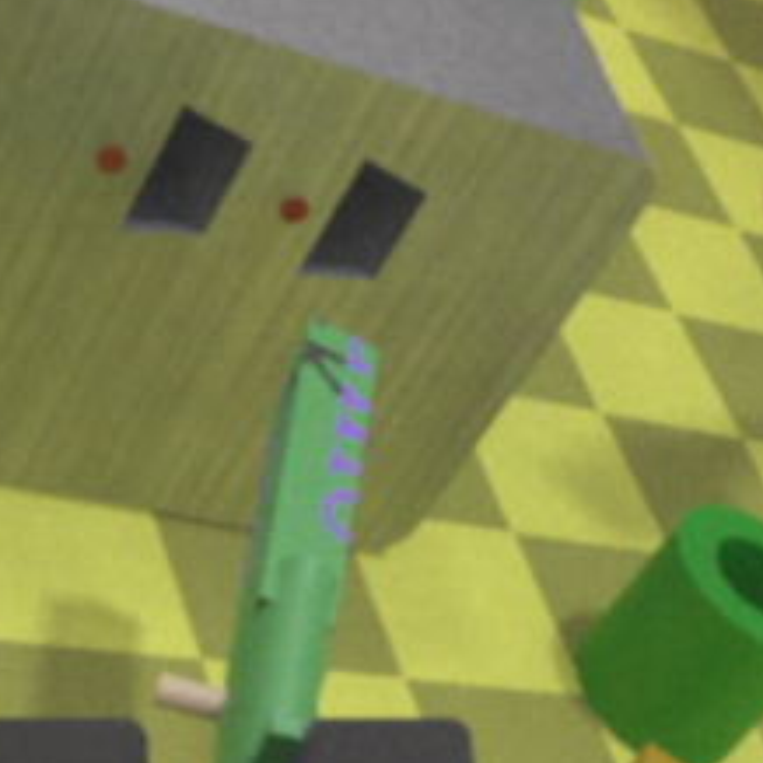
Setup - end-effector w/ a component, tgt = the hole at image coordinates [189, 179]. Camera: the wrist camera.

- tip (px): x=328, y=370
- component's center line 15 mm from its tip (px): x=296, y=555
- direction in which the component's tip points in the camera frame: [0.13, -0.86, 0.50]
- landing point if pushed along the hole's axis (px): x=282, y=234

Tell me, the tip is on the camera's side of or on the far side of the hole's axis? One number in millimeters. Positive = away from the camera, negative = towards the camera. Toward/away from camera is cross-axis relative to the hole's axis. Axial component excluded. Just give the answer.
7.0

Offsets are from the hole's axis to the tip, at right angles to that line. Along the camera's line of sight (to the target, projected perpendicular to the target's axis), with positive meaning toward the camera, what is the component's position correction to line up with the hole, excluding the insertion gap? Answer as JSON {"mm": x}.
{"mm": 7.0}

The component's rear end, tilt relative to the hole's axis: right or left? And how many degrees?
21° left

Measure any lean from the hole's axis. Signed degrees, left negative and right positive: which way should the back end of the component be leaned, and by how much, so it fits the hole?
+21°

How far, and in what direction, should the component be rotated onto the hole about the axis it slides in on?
13 degrees clockwise

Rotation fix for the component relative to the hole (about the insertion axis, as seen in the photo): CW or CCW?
CW
